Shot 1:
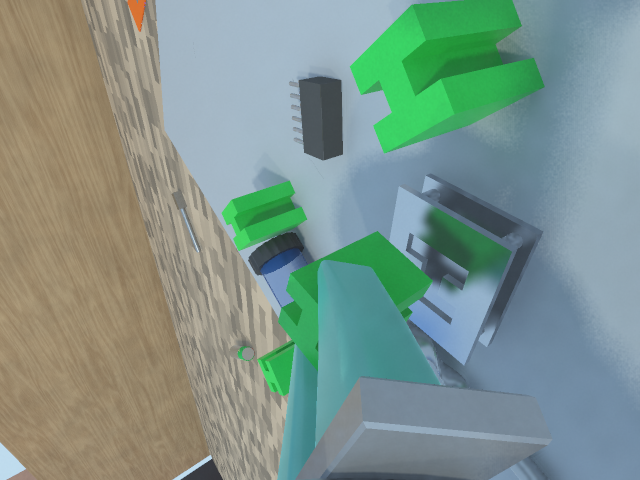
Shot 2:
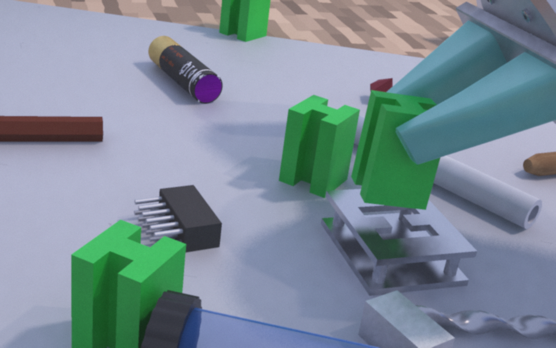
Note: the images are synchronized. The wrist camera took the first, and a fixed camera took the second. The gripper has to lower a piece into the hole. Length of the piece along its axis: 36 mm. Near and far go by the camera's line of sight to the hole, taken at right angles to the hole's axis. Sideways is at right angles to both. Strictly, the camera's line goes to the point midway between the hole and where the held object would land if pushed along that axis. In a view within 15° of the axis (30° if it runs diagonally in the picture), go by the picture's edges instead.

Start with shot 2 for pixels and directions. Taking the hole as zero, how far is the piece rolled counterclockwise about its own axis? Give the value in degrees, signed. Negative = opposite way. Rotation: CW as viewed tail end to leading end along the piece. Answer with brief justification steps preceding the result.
Across its leading end, its midline runs from (357, 189) to (416, 196)
Matched to the hole, that would run from (359, 192) to (414, 193)
So it's rolled about 12° clockwise
Answer: -12
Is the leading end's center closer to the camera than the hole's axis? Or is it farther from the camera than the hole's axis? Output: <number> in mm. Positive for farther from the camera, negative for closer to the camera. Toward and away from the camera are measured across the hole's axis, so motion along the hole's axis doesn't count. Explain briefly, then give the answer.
Shot 2: leading end at (387, 192), hole at (397, 220)
Shot 1: leading end at (391, 279), hole at (429, 278)
Let g be the gap along the axis, d the offset away from shot 2's camera, and s the offset to the right in shot 2
s ≈ -6.3 mm
In shot 2 it looks 9.8 mm out along the axis: 0.87 g + 0.49 d + 0.01 s = 9.8
In shot 1 it looks 10.9 mm out along the axis: 0.76 g - 0.65 d + 0.01 s = 10.9
Solving: g = 12.6 mm, d = -2.2 mm
Answer: -2.2
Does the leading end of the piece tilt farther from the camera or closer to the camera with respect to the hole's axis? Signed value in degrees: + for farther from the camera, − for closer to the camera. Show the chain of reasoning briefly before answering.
If it were straight, the piece would be seen about 63° from end-on
It's seen about 68° from end-on
Its tail end leans 68 - 63 = 5° farther from the camera, so its leading end points closer to the camera
Answer: -5
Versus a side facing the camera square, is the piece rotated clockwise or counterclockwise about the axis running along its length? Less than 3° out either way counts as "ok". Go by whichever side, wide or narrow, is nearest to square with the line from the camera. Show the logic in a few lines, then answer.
Across its leading end, its midline runs from (357, 189) to (416, 196)
Square to the camera, that would run from (357, 185) to (418, 200)
So it's rolled about 20° counterclockwise
Answer: Counterclockwise
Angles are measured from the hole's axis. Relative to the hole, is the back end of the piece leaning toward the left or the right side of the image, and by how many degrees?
Toward the right side, 2 degrees
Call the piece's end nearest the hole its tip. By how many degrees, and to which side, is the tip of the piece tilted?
2° to the left
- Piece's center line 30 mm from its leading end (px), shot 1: (325, 319)
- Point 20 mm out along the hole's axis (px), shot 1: (388, 303)
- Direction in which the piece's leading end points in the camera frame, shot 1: [0.75, -0.34, 0.58]
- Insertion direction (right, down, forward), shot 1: [0.80, -0.35, 0.49]
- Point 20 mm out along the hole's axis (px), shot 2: (407, 176)
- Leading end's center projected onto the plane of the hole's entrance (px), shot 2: (381, 220)
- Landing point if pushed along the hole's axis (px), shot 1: (416, 265)
